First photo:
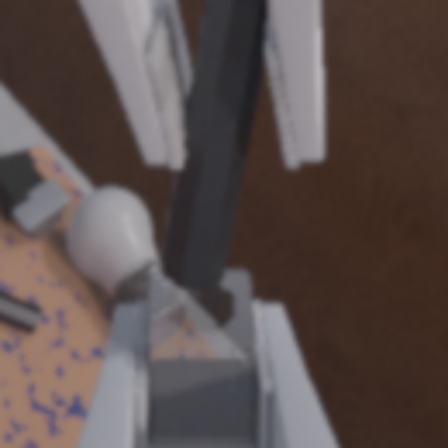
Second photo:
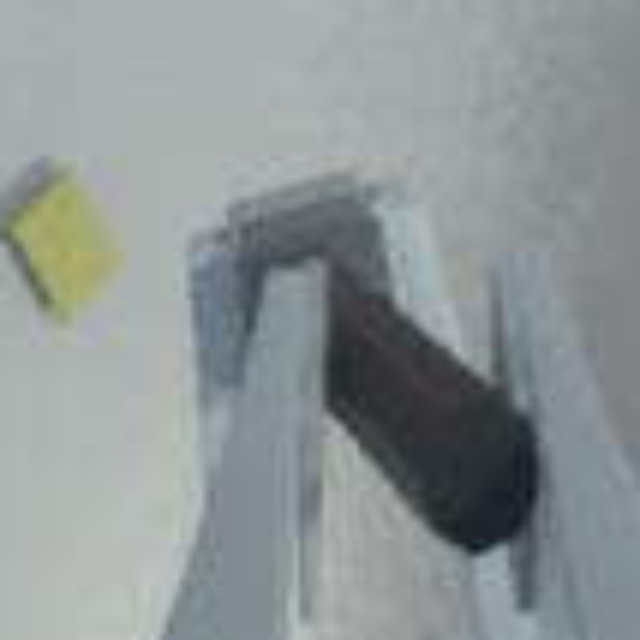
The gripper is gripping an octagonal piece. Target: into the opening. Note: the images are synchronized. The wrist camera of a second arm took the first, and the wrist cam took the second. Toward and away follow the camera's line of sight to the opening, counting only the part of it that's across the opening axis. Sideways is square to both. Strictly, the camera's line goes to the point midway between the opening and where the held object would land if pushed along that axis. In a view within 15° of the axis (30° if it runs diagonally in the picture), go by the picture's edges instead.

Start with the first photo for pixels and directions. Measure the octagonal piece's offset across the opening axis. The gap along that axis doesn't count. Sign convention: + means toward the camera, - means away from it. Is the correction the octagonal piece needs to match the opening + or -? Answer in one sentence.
The correction is +.
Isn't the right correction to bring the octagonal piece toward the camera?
Yes
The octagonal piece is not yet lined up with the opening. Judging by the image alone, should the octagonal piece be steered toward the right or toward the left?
Toward the right
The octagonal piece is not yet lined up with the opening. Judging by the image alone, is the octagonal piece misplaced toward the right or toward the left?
Toward the left
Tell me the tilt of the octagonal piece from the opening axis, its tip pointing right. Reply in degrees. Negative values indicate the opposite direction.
-9
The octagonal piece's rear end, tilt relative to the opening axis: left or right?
right
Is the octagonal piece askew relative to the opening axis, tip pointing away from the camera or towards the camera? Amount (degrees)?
0°
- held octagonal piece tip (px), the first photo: (191, 268)
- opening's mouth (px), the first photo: (200, 305)
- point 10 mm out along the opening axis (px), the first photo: (200, 251)
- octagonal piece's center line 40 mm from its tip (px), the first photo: (231, 51)
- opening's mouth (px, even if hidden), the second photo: (322, 316)
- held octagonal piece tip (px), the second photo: (308, 302)
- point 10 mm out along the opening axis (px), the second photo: (333, 345)
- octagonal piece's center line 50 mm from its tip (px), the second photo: (459, 452)
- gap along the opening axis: 4.4 mm
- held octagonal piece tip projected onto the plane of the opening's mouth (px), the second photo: (304, 290)
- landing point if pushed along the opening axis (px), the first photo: (190, 291)
